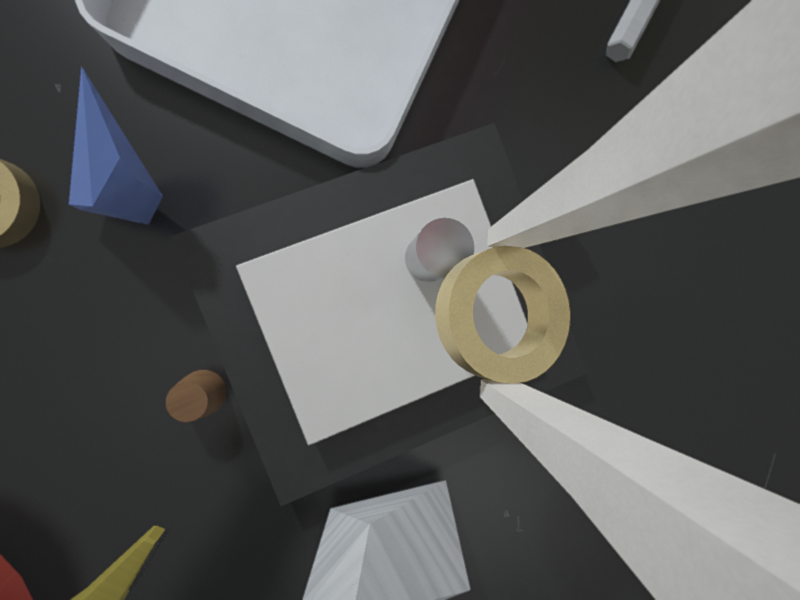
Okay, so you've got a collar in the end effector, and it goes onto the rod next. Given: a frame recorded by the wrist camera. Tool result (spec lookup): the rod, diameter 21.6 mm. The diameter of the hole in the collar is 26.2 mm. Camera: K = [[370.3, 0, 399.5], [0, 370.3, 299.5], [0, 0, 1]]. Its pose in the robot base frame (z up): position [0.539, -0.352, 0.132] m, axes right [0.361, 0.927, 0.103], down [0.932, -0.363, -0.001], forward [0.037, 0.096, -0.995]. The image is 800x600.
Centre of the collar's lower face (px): x=493, y=314
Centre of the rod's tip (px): x=445, y=247
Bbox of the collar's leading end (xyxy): [434, 252, 547, 378]
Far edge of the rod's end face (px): x=473, y=242
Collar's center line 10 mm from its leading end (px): x=510, y=313
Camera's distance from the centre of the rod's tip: 13.6 cm
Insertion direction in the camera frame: [-0.10, 0.00, 0.99]
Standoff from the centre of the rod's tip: 14 mm
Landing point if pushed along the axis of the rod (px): x=480, y=313

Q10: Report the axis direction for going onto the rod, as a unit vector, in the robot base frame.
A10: [0.00, 0.00, -1.00]

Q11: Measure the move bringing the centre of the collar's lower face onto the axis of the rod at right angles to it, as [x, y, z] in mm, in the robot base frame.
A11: [-26.9, -3.5, 0.0]

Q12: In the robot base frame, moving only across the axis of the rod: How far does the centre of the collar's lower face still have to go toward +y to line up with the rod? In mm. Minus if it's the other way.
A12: -3

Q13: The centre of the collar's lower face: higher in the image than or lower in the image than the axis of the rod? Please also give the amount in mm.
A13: Lower, 26 mm

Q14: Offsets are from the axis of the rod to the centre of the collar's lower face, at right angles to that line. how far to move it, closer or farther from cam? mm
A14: closer, 8 mm

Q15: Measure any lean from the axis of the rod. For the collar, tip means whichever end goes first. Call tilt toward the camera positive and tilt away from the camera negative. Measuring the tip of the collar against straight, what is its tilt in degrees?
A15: +11°

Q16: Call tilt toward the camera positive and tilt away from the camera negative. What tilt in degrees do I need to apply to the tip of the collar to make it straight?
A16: -11°

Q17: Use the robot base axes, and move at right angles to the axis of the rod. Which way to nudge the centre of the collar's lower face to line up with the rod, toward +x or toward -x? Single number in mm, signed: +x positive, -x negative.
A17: -27
